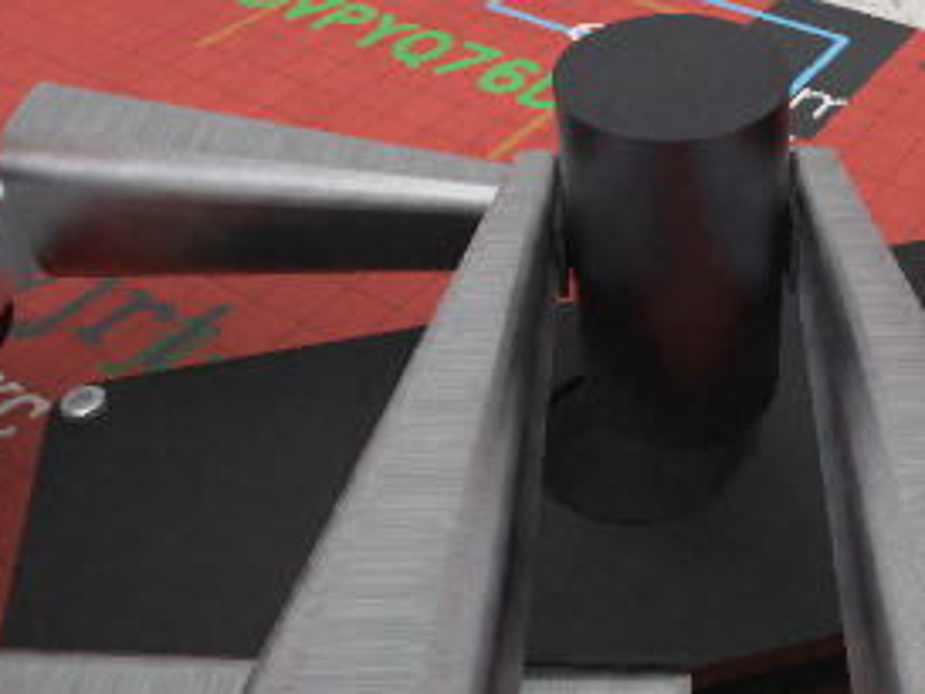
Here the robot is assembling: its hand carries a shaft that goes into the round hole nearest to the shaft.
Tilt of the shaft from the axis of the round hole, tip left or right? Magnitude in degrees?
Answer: Right, 1°
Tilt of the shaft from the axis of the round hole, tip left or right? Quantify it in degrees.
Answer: Right, 1°
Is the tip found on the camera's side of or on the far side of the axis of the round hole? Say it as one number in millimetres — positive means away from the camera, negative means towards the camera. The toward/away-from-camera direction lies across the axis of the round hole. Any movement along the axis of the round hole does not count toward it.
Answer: +0.1
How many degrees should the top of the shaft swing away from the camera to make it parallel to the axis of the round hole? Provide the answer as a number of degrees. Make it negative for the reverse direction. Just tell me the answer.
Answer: +1
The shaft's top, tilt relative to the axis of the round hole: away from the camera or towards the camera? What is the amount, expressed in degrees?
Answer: Towards, 1°
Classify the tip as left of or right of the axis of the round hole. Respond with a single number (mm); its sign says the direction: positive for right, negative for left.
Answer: +6.6
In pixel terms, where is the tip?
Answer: (681, 375)
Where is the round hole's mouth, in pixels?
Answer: (639, 425)
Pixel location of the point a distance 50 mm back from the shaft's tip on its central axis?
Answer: (672, 86)
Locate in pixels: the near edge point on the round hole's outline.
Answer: (639, 512)
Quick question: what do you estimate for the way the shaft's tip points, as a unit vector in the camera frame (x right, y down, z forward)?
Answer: [0.00, 0.76, 0.65]
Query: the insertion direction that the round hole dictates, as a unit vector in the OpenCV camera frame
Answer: [-0.01, 0.77, 0.64]
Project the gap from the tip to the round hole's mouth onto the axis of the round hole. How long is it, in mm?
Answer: 10.6 mm
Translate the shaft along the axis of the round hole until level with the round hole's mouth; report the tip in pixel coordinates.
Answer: (682, 423)
